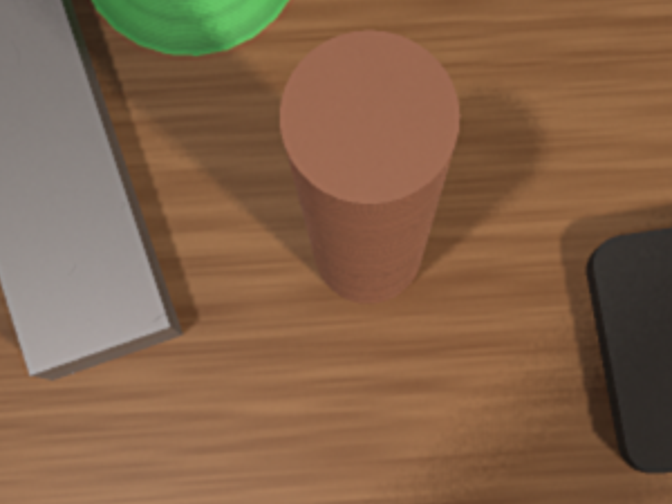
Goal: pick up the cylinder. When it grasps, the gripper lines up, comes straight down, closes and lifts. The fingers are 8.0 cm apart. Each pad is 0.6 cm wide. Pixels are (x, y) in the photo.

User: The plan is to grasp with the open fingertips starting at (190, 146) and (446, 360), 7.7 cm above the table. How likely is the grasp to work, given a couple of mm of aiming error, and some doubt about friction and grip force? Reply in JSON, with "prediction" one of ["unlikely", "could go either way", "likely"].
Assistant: {"prediction": "unlikely"}
